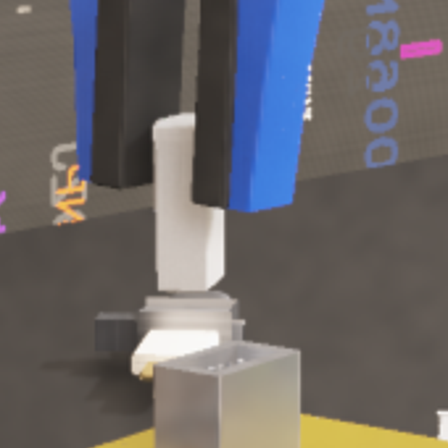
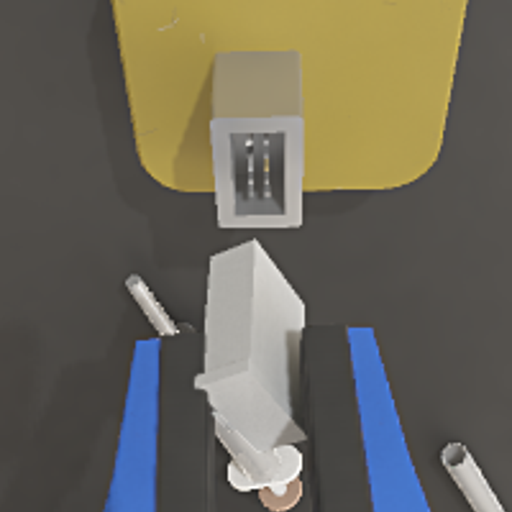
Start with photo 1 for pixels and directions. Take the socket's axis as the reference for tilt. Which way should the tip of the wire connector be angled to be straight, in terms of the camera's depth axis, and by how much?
Away from the camera, 2°
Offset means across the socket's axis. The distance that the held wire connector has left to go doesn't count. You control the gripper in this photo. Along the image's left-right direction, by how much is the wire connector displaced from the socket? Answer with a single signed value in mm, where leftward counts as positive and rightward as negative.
+5 mm
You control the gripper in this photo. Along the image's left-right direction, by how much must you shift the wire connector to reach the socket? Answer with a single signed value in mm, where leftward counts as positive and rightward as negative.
-5 mm
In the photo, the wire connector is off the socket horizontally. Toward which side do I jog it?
The right side
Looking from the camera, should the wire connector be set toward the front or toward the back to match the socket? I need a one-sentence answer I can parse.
It should be set toward the back.
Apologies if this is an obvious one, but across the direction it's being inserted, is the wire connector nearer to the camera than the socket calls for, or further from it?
nearer
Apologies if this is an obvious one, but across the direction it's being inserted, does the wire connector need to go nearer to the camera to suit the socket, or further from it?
further
